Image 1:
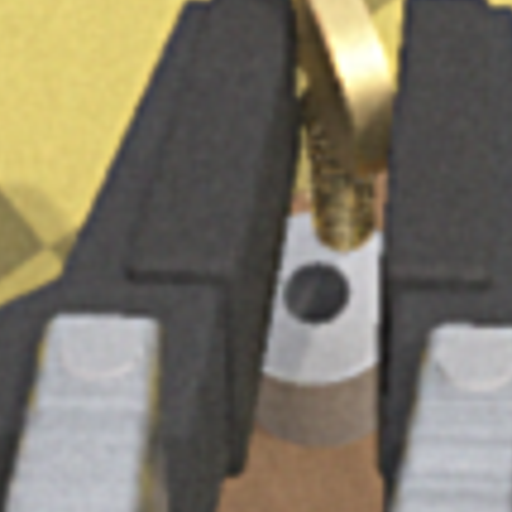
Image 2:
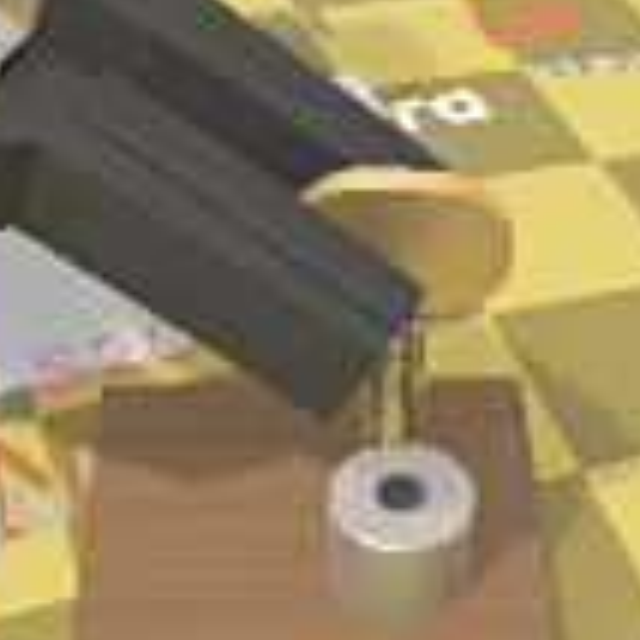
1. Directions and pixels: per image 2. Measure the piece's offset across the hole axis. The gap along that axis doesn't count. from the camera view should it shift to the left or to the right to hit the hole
to the right
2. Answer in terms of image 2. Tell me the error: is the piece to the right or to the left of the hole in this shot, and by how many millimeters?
To the left, 1.2 millimeters
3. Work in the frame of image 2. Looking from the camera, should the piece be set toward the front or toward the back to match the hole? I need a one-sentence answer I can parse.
It should be set toward the back.
